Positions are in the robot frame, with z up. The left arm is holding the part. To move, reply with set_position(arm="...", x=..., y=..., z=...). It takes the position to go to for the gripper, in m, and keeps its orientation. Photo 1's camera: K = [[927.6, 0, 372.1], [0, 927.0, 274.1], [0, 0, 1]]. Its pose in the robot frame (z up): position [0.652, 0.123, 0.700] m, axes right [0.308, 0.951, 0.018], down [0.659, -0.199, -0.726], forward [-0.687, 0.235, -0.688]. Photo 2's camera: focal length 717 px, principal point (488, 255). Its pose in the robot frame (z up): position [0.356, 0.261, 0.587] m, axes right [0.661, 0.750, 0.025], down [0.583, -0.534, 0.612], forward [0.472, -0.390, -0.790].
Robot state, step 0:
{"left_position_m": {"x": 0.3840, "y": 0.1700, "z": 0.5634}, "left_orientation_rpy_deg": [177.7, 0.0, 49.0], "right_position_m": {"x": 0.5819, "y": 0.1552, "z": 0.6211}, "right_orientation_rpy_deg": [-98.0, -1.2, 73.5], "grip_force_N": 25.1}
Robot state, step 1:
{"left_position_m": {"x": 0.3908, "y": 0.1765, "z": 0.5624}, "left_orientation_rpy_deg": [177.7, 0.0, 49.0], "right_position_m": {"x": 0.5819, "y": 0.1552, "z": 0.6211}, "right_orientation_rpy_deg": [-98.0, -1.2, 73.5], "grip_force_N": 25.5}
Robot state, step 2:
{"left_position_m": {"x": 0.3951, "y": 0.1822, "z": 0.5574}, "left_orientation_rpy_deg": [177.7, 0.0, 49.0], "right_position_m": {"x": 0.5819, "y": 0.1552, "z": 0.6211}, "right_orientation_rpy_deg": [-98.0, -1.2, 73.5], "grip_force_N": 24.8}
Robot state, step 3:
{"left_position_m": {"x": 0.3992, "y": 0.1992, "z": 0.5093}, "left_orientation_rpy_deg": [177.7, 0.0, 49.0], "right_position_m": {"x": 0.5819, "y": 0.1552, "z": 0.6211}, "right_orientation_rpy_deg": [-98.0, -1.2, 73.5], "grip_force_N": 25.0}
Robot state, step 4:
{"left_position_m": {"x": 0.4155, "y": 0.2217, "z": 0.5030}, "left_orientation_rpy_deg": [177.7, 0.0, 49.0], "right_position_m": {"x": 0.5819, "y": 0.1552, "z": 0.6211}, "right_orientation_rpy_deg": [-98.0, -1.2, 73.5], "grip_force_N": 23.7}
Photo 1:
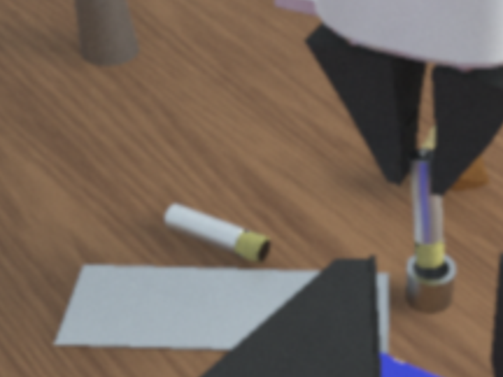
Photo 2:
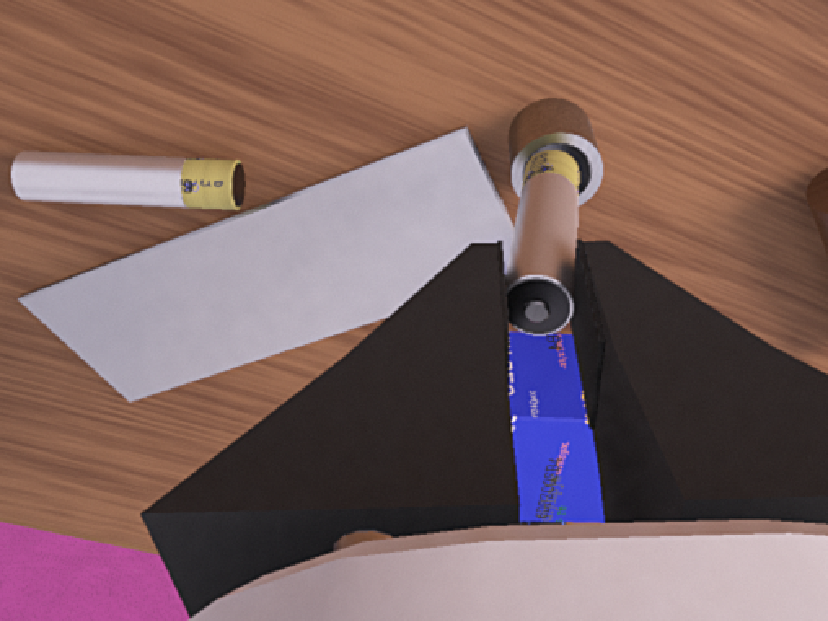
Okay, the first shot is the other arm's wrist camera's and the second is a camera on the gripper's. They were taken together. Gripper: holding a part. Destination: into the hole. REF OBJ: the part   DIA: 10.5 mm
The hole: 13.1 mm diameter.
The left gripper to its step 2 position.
set_position(arm="left", x=0.3951, y=0.1822, z=0.5574)

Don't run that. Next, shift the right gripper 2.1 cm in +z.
set_position(arm="right", x=0.5819, y=0.1552, z=0.6421)
